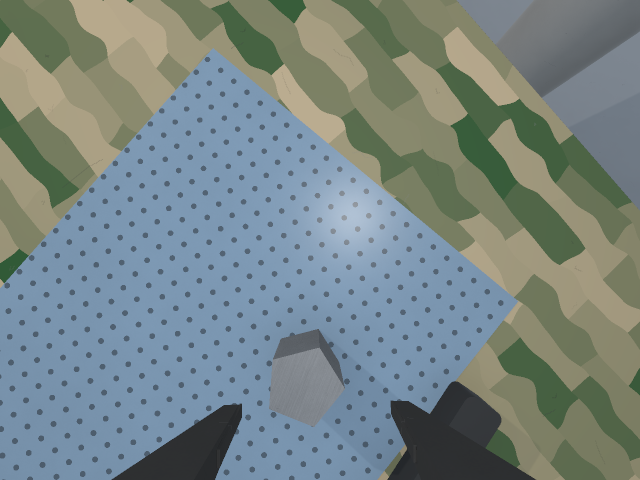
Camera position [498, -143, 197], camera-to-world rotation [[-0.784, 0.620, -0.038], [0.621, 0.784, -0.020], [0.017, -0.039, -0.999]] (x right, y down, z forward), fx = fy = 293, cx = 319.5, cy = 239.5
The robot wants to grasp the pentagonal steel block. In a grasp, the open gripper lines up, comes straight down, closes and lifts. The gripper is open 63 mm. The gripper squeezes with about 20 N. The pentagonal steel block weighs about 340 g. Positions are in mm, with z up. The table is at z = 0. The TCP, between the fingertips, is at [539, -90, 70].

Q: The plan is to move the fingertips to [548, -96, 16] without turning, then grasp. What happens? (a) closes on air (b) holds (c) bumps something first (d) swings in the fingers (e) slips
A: b

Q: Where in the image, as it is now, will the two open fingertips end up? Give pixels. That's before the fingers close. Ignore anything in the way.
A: [245, 364] and [349, 362]

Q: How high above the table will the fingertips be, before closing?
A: 16 mm

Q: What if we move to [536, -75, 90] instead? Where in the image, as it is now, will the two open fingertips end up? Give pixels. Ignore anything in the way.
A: [259, 467] and [436, 463]

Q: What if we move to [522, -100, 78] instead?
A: [253, 374] and [411, 370]

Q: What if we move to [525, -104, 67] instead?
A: [248, 360] and [391, 358]

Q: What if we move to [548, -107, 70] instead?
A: [200, 392] and [348, 389]

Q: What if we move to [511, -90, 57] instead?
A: [295, 358] and [428, 355]

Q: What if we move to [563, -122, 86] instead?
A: [123, 409] and [296, 405]

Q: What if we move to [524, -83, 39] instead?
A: [286, 372] and [404, 370]
